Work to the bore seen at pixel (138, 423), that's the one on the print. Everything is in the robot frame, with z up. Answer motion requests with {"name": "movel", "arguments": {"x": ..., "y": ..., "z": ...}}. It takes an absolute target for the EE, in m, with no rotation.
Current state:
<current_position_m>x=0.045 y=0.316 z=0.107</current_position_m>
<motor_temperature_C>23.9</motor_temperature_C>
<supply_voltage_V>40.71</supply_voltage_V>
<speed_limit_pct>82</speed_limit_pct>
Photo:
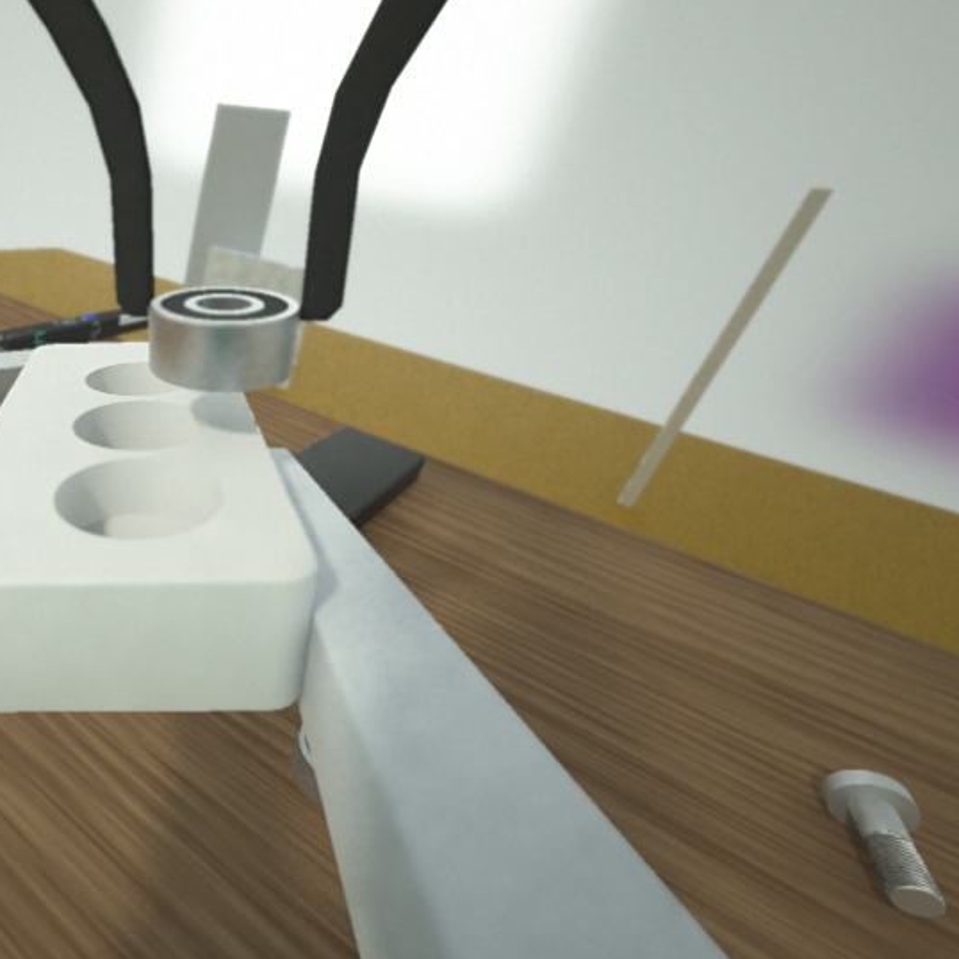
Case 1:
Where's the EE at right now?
x=0.045 y=0.316 z=0.107

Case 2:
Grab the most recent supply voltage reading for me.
40.71 V
